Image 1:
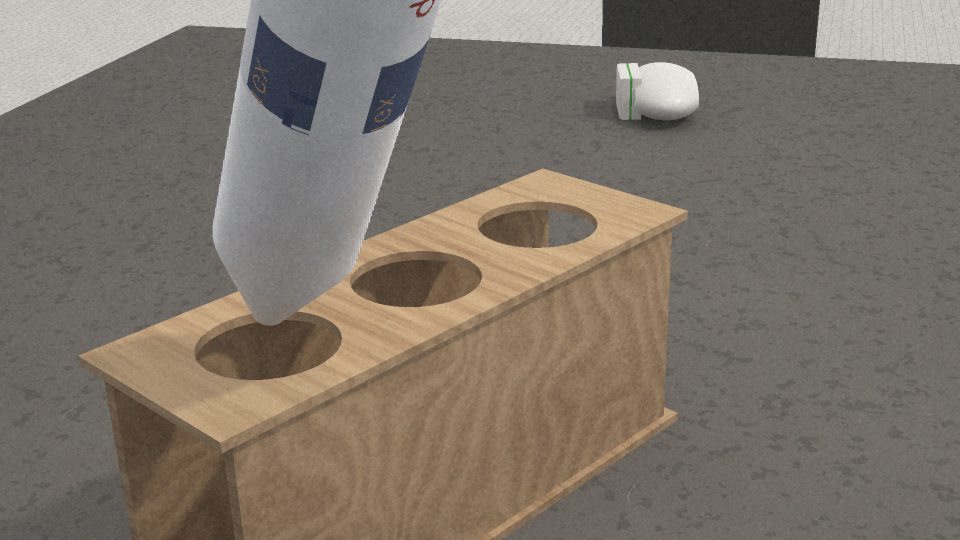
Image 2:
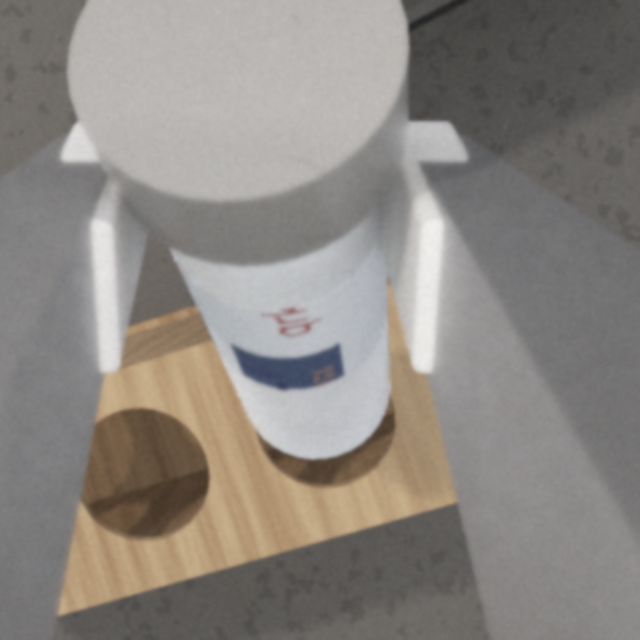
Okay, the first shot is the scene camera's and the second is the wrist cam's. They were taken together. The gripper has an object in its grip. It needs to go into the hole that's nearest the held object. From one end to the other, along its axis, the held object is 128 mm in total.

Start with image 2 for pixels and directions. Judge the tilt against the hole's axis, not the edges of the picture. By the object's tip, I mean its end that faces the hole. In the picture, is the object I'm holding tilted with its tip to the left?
No
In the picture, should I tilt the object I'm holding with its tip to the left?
Yes
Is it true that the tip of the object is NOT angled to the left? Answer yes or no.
yes
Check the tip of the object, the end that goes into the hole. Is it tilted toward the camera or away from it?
Away from it
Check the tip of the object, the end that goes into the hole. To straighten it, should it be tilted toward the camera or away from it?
Toward the camera
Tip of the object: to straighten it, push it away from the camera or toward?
Toward
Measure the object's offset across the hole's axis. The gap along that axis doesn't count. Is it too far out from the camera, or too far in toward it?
Too far in toward the camera, 2.3 mm.
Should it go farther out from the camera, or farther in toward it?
Farther out from the camera, 2.3 mm.
